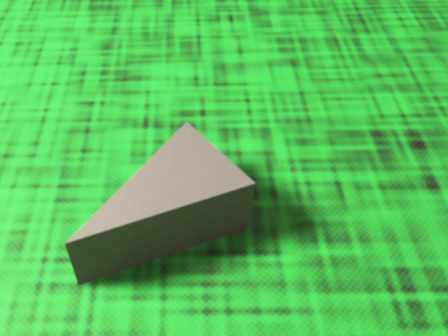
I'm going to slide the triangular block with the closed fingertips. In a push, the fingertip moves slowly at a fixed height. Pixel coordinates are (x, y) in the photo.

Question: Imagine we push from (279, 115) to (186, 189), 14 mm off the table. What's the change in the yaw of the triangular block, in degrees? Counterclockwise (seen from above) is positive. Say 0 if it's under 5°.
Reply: 0
